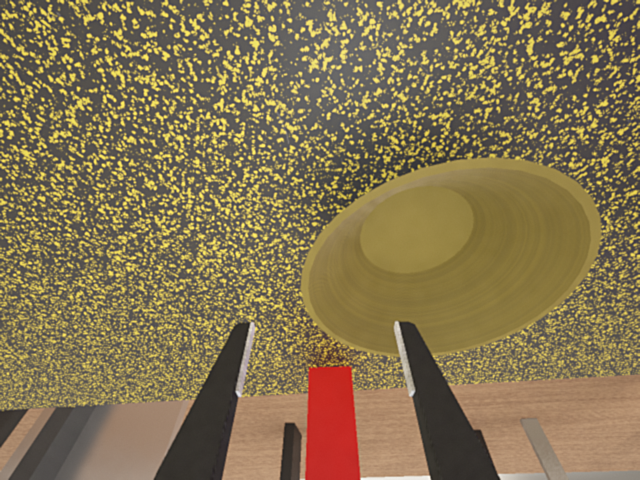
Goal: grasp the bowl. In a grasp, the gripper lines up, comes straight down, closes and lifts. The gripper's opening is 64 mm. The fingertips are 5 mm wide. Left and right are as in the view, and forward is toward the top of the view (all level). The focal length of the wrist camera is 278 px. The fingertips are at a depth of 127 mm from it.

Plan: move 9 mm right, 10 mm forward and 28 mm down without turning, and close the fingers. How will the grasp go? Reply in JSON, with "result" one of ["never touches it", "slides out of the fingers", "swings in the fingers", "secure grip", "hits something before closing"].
{"result": "swings in the fingers"}

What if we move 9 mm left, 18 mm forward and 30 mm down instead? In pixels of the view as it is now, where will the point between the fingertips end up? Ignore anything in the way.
(305, 251)

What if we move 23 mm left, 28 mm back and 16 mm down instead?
(282, 328)
